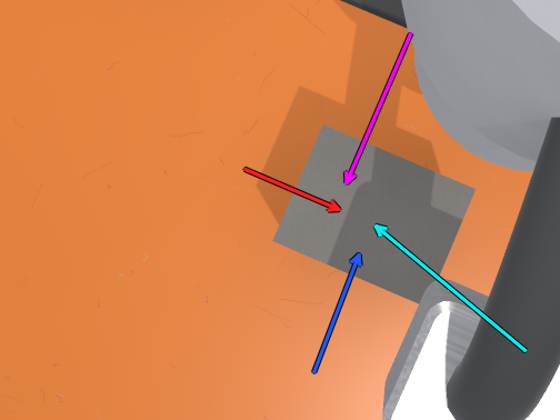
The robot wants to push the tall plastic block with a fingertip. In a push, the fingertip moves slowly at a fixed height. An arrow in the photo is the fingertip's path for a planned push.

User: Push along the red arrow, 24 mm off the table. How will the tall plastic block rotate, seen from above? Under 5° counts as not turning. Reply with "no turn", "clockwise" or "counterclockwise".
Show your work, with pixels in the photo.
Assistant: The push goes from (245, 169) to (338, 209).
In the photo, it goes mostly right.
The center of mass is at (372, 221).
The push's line passes through the center of mass.
Pushing right, through the center of mass, slides it with almost no turn.
Answer: no turn
